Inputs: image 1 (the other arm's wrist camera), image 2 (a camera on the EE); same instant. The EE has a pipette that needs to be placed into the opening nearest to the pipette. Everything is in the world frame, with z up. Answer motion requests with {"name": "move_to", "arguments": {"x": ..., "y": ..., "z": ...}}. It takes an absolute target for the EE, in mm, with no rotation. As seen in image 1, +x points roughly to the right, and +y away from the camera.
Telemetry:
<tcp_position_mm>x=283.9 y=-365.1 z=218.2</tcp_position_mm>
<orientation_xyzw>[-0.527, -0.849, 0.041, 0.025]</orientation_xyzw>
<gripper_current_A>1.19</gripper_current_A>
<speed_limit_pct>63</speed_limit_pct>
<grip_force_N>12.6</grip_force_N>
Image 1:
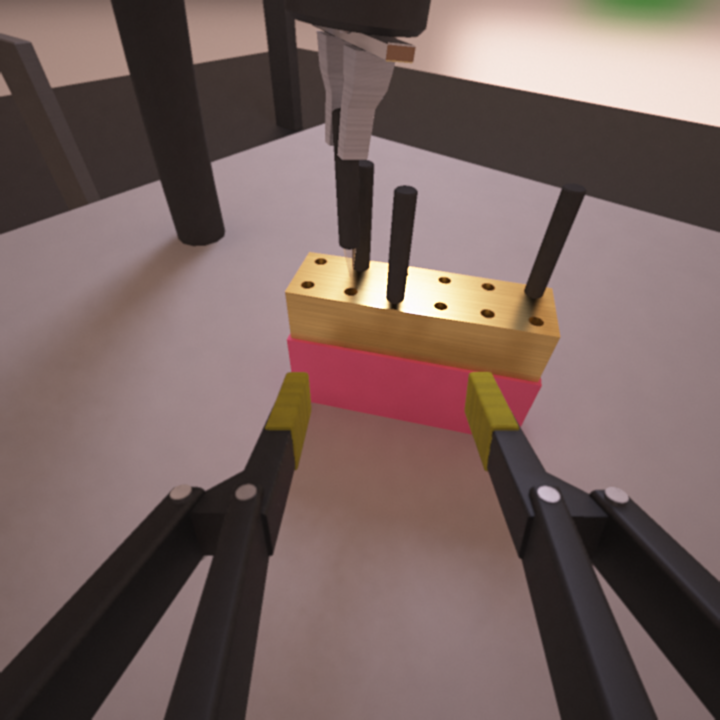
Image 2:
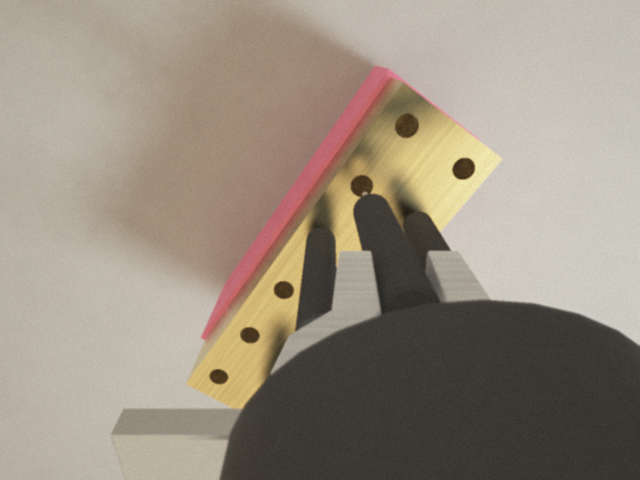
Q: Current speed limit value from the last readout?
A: 63%

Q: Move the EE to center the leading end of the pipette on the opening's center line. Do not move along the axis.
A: {"name": "move_to", "arguments": {"x": 284.1, "y": -365.5, "z": 218.2}}
